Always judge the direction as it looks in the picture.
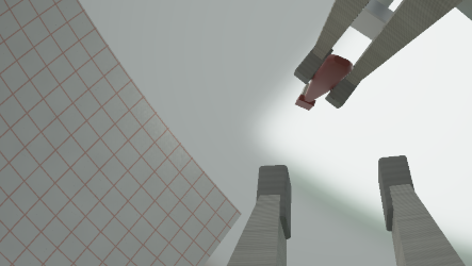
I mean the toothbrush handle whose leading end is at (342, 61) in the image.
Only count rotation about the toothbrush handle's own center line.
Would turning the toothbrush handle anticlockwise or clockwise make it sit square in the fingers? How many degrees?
clockwise, 15°
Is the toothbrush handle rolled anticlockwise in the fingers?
yes
